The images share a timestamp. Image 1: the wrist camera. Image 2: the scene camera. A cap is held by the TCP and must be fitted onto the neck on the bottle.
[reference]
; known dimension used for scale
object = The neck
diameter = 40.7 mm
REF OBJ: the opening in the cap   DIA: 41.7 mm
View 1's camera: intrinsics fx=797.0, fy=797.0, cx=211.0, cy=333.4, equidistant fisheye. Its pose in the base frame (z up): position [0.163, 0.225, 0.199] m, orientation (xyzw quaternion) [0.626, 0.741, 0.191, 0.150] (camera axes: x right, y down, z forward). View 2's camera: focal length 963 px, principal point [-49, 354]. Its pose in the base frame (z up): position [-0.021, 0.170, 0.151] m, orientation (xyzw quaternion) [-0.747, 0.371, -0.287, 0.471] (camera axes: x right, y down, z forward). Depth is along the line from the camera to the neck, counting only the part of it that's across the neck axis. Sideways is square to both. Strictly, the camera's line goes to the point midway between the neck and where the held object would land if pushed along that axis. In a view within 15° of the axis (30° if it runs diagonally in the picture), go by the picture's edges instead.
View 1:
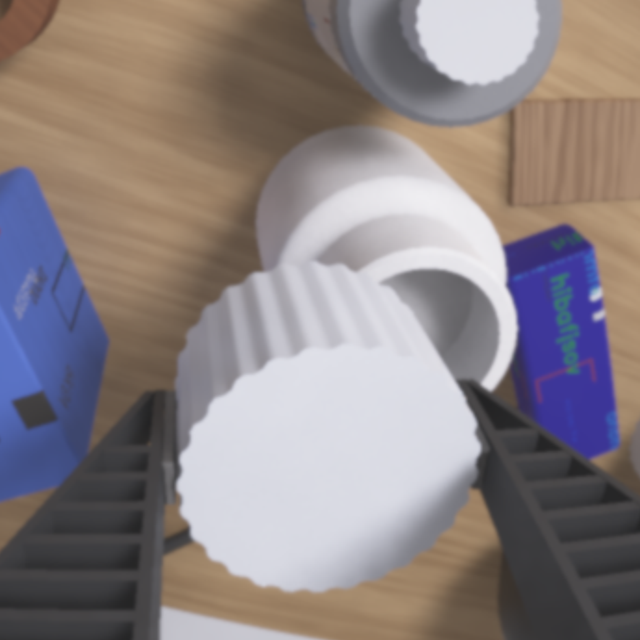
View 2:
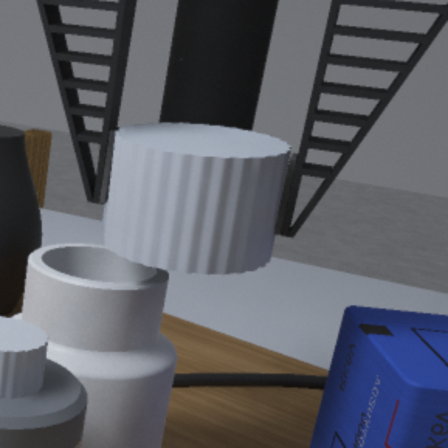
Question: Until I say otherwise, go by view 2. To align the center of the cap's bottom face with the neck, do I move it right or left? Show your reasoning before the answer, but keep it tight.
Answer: Leading end at [185, 247], neck at [98, 263]
Gap along the axis ≈ 9.1 mm
Pushed straight on, it lands at [180, 278]
Its miss has a component of 83.0 px right
Scale that way ≈ 3.55 px/mm
Offset = 83.0 / 3.55 = 23.4 mm
Answer: Left

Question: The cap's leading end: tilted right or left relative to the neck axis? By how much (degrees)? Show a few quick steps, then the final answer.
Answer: Leading end at [185, 247]
30 mm back along its center line: [201, 139]
If it were straight, that would be at [205, 139]
The difference has a component of 3.6 px left
At about 3.85 px/mm, that's 3.6 / 3.85 = 0.9 mm
Its tail end leans asin(0.9 / 30) = 2° that way, so its leading end points right
Answer: Right, 2°

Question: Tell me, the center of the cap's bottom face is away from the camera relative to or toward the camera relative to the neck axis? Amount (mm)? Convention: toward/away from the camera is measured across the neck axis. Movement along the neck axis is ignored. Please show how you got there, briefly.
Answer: View 2: leading end at [185, 247], neck at [98, 263]
View 1: leading end at [303, 380], neck at [419, 347]
Let g be the gap along the axis, d the offset away from view 2's camera, and s the offset to the right in view 2
s ≈ 23.4 mm
In view 2 it looks 7.5 mm out along the axis: 0.96 g + 0.29 d - 0.01 s = 7.5
In view 1 it looks -4.0 mm out along the axis: 0.54 g + 0.8 d - 0.27 s = -4.0
Solving: g = 9.0 mm, d = -3.2 mm
Answer: Toward, 3.2 mm

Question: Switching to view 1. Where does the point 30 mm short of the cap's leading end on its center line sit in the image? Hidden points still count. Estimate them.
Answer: [332, 481]

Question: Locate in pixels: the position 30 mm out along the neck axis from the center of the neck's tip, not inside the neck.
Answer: [462, 438]

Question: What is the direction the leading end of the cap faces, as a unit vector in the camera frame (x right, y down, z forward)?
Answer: [-0.04, -0.44, 0.89]

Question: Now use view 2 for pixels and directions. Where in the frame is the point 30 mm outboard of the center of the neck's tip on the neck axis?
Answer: [113, 160]

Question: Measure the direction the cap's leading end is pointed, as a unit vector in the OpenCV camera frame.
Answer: [-0.04, 0.91, 0.41]

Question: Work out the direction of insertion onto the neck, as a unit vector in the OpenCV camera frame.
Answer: [-0.08, 0.92, 0.39]

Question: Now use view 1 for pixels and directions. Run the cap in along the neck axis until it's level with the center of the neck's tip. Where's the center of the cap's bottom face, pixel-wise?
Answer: [297, 355]

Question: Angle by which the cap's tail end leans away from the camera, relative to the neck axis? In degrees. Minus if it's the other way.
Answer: -1
